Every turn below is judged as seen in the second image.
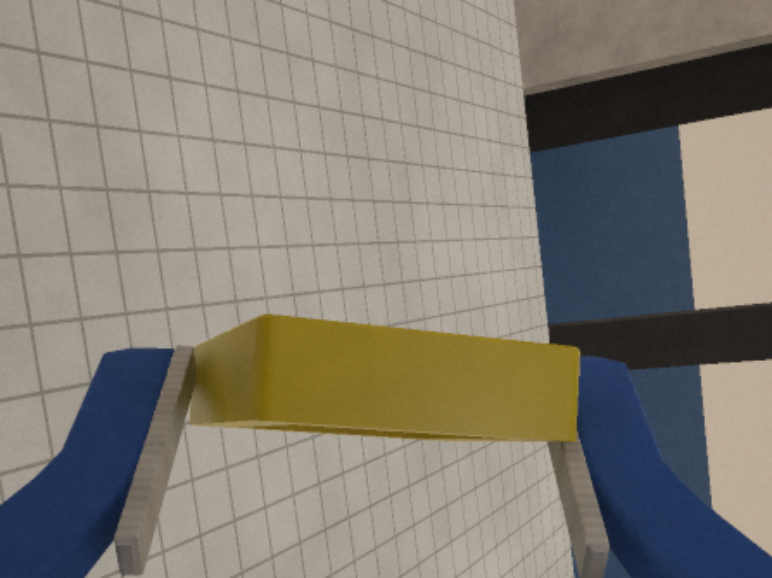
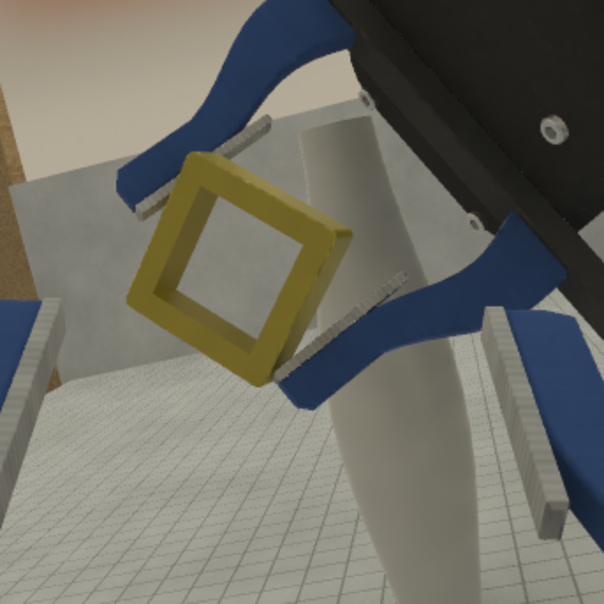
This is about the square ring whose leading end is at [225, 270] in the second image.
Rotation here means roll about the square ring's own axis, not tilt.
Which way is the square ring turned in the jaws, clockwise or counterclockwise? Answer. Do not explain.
counterclockwise
